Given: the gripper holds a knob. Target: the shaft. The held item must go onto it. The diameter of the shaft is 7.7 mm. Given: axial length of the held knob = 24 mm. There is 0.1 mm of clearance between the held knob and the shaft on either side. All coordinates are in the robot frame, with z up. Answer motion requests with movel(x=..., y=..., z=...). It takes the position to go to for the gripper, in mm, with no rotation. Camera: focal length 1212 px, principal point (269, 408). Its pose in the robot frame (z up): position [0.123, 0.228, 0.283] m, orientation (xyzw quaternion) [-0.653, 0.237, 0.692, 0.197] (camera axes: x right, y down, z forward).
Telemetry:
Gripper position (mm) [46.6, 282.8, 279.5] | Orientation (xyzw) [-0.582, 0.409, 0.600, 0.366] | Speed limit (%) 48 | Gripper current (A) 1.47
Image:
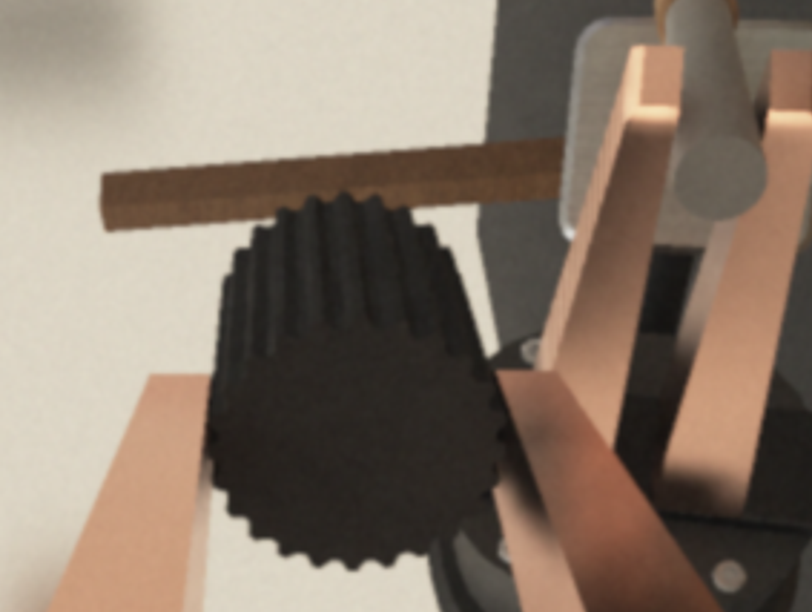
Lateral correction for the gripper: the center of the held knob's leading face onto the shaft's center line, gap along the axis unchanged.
movel(x=57.5, y=278.6, z=249.0)
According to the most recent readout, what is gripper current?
1.47 A
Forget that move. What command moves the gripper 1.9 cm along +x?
movel(x=65.6, y=282.8, z=279.5)
